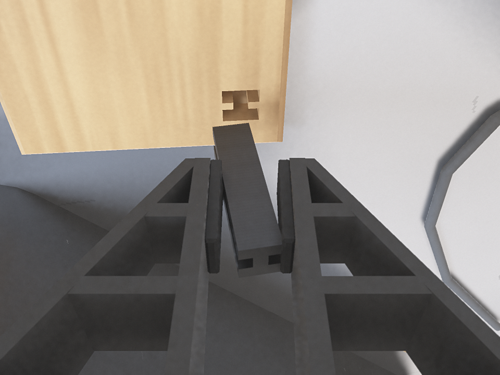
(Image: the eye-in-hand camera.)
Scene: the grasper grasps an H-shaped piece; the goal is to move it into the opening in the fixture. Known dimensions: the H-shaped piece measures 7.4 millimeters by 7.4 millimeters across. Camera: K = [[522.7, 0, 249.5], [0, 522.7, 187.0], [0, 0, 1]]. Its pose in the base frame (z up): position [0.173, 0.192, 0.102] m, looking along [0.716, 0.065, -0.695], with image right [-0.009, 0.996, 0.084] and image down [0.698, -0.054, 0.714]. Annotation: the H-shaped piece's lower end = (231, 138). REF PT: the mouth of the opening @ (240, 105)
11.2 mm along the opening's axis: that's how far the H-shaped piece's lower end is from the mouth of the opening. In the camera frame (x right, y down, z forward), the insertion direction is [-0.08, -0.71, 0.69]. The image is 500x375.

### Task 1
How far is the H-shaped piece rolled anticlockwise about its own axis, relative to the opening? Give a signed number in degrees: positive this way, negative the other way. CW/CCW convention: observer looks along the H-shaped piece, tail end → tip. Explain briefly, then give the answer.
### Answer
Across its tip, its midline runs from (213, 141) to (248, 136)
Matched to the opening, that would run from (213, 140) to (248, 137)
So it's rolled about 1° anticlockwise
=> 1

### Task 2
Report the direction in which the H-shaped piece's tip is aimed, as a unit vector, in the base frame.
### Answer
[0.01, -0.10, -1.00]

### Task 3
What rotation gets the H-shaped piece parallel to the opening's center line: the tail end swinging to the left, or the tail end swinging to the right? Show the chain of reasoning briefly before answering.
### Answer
Tip at (231, 138)
30 mm back along its center line: (258, 253)
If it were straight, that would be at (241, 256)
The difference has a component of 17.3 px to the right
At about 6.02 px/mm, that's 17.3 / 6.02 = 2.9 mm
Its tail end leans asin(2.9 / 30) = 6° that way, so its tip points to the left
=> left

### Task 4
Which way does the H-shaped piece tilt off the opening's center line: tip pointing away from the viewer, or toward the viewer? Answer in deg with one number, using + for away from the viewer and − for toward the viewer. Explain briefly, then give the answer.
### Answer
If it were straight, the H-shaped piece would be seen about 40° from end-on
It's seen about 41° from end-on
Its tail end leans 41 - 40 = 1° away from the viewer, so its tip points toward the viewer
=> -1

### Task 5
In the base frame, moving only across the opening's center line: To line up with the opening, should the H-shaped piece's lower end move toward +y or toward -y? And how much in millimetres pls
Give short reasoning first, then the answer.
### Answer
Move to the right ≈ 2.8 mm, along [-0.07, 1.00, 0.00]
Move away from the viewer ≈ 0.3 mm, along [1.00, 0.07, 0.00]
y: 2.8 × 1.0 + 0.3 × 0.07 = 2.8 mm
=> 2.8 mm +y

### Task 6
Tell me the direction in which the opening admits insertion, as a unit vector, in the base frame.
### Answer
[0.00, 0.00, -1.00]

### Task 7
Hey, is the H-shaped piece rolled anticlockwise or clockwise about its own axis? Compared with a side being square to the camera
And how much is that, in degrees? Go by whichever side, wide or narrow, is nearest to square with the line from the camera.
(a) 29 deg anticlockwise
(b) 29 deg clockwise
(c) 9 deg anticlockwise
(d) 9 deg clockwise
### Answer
d

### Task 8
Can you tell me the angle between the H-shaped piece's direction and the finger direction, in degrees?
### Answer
10

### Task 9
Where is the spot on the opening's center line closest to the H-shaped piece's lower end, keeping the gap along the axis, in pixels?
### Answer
(244, 138)

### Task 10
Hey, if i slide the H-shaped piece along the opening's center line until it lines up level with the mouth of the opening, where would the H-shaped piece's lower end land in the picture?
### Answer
(228, 106)

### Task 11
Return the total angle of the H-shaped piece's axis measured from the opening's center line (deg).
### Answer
5
